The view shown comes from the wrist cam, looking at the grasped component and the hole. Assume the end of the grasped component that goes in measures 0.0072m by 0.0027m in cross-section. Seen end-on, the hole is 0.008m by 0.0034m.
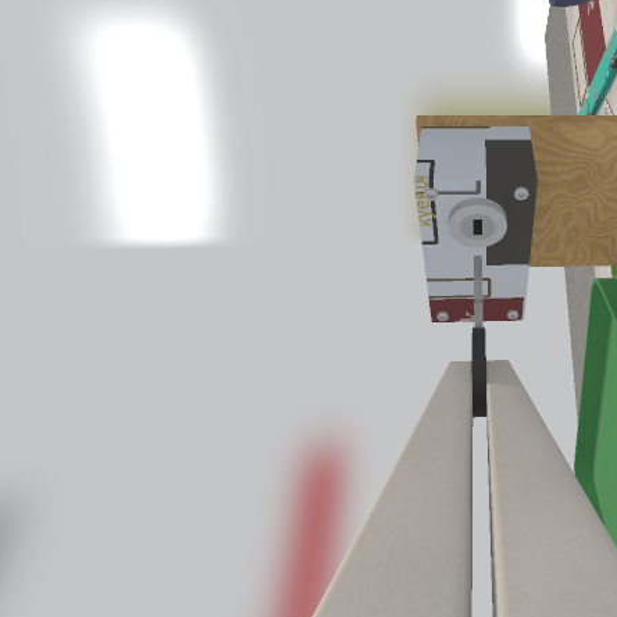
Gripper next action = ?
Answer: It's lined up and straight, so slide it straight in.
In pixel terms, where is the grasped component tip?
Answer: (477, 258)
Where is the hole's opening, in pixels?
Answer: (477, 227)
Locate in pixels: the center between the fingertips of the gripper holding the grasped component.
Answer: (479, 373)
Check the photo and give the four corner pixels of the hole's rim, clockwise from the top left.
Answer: (473, 219), (482, 219), (482, 234), (473, 234)
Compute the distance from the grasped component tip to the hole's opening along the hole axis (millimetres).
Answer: 15
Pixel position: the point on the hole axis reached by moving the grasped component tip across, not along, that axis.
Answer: (478, 257)
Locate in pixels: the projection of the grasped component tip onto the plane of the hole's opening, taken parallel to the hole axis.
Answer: (477, 227)
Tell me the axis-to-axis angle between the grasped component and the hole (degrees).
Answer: 0
